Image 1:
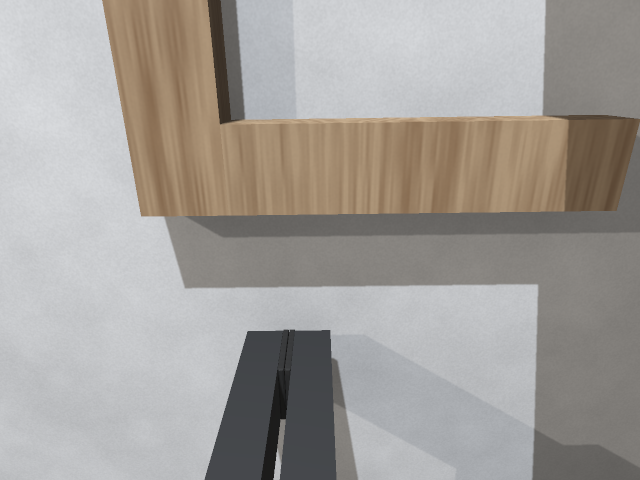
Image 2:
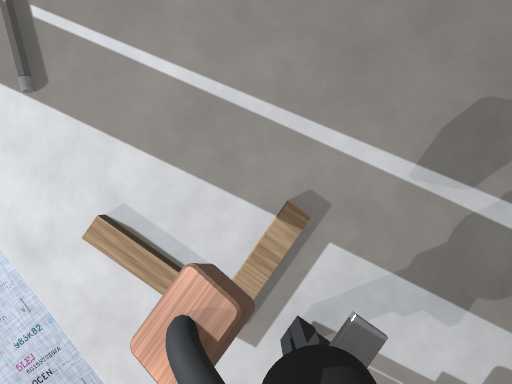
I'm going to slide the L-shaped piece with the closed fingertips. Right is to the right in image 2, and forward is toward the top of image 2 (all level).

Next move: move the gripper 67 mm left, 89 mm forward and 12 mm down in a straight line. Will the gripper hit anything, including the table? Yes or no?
Yes
